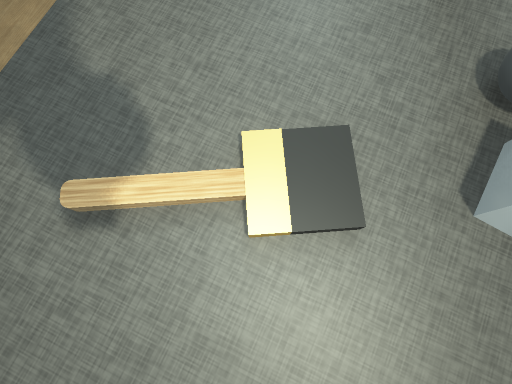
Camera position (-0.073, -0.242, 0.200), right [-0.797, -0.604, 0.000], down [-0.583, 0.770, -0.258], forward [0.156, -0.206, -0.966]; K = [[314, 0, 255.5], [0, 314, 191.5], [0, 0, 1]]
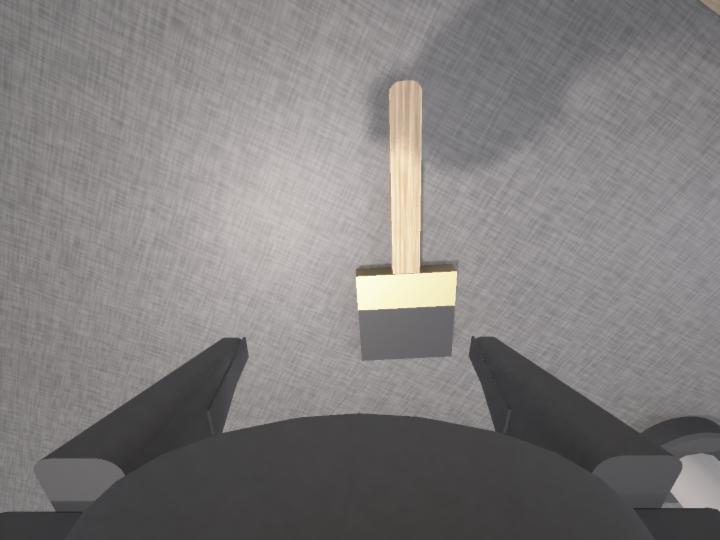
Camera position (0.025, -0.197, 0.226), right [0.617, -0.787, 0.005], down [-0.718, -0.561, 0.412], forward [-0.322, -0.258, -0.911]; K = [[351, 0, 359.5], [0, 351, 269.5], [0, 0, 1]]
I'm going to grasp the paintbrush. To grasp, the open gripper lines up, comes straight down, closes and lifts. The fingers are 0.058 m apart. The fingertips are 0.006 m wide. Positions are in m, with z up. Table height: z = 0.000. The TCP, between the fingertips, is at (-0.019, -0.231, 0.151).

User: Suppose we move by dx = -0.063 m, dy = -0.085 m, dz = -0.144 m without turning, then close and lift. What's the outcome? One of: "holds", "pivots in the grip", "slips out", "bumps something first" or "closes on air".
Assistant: bumps something first
